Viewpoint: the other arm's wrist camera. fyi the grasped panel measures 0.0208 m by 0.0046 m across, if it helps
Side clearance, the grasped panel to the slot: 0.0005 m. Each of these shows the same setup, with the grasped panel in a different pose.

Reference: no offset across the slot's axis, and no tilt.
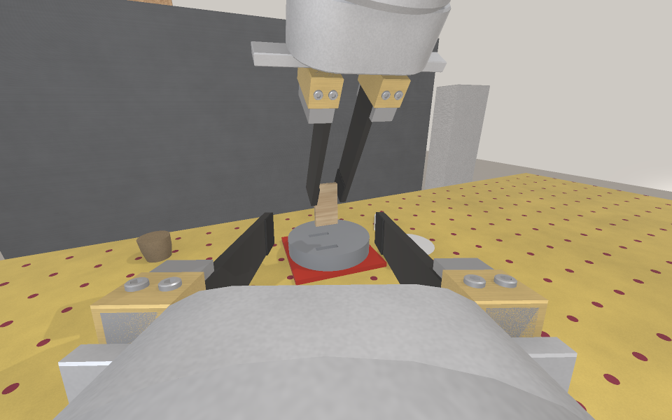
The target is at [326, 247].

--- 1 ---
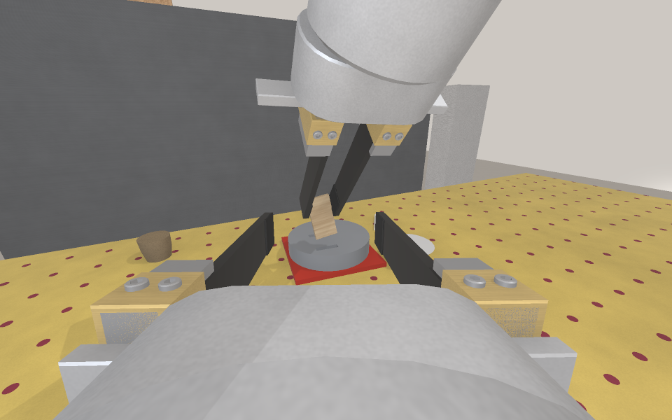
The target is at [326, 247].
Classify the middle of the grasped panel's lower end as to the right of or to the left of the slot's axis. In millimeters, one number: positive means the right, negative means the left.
-0.2
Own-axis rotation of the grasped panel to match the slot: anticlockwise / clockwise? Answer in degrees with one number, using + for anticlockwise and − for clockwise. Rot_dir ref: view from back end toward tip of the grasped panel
0
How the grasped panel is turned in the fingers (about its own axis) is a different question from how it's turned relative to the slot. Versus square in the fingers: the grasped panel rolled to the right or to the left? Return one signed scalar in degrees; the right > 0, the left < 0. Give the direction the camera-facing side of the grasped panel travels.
-1
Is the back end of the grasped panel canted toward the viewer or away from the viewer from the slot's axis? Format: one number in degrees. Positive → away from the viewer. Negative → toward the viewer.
3
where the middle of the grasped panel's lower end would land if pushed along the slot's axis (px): [326, 247]

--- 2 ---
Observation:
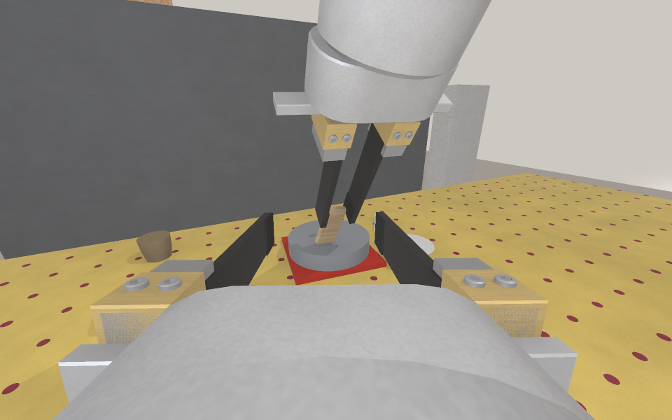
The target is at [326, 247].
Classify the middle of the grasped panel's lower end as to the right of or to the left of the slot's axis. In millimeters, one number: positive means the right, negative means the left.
-2.1
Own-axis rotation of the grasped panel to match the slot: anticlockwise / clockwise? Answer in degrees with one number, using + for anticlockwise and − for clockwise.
-18
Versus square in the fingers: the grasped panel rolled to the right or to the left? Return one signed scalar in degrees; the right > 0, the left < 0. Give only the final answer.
16
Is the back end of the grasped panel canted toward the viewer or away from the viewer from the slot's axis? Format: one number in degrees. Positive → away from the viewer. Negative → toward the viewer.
-4
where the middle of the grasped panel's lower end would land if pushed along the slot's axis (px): [324, 245]

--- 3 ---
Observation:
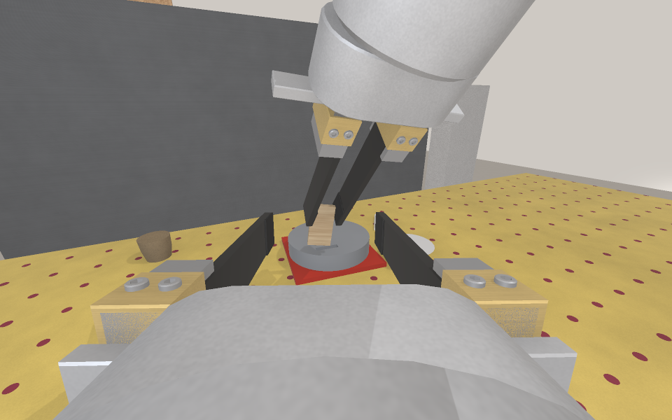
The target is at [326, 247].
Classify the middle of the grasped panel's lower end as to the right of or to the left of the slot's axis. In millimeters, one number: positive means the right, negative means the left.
-7.6
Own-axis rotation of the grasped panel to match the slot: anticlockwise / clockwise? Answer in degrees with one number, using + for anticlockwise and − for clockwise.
10
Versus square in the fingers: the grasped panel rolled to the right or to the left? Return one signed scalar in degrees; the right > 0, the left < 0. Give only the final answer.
-10
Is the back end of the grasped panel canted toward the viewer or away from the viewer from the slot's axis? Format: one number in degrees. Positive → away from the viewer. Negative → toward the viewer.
-1
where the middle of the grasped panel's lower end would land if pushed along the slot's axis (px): [319, 252]

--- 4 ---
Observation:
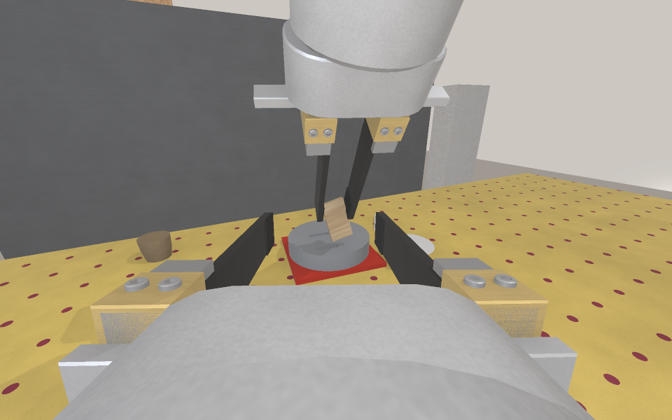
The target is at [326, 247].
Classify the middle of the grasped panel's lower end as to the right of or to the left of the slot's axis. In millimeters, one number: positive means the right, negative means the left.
14.9
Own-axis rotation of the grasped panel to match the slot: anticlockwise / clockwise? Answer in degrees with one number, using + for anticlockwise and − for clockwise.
1
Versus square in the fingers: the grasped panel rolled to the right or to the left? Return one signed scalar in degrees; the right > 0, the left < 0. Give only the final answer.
7
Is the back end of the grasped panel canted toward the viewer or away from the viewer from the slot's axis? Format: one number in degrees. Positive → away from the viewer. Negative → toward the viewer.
-3
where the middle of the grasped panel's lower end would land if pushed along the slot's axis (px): [342, 245]

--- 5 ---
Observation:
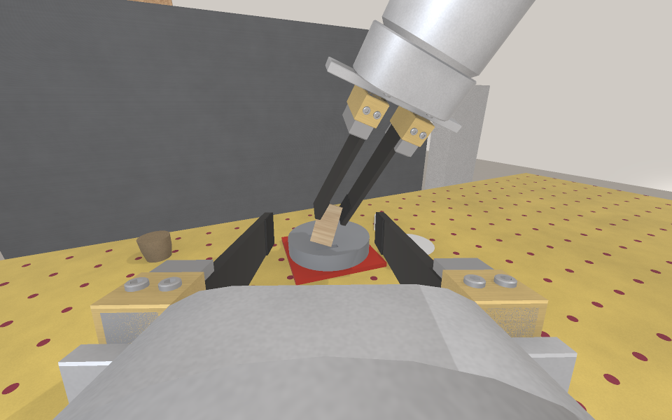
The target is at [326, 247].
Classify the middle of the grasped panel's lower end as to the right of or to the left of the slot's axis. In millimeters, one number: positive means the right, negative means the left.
-5.8
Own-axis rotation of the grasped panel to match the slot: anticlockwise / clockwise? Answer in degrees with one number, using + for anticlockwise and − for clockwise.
22
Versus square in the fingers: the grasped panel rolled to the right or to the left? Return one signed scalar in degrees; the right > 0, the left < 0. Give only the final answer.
-22
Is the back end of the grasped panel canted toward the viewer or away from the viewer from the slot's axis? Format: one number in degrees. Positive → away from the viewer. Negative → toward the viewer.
16
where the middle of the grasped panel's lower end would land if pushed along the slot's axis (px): [320, 248]

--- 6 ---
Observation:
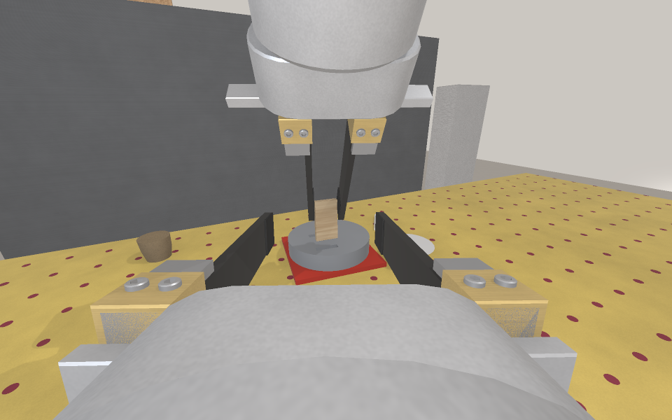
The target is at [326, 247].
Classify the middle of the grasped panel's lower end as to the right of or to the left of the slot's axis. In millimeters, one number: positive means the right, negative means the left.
-0.1
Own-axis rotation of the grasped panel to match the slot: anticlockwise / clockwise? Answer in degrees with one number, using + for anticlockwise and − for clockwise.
0
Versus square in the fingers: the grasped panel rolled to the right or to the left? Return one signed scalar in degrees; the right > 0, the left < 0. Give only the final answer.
13
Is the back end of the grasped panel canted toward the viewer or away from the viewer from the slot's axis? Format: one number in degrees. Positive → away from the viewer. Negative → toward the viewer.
0
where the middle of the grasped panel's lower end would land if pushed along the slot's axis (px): [326, 247]

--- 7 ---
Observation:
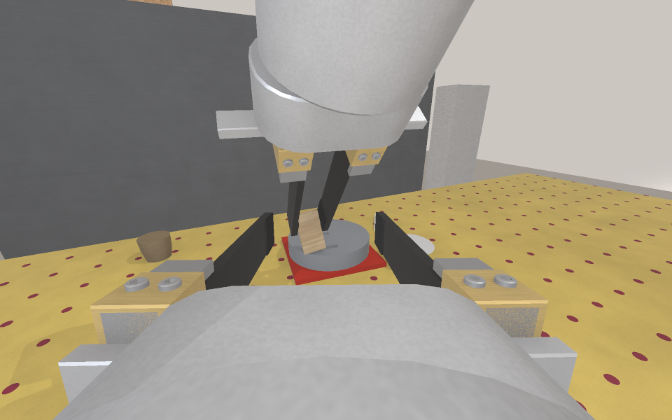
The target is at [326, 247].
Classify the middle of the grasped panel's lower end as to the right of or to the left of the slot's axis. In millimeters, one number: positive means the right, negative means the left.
-11.4
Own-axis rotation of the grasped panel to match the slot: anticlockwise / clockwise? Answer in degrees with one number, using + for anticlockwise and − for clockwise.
1
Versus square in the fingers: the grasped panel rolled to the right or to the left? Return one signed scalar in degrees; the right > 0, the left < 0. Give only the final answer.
-2
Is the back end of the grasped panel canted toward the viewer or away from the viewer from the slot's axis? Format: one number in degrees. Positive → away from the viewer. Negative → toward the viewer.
0
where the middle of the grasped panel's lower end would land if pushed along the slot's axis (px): [315, 252]
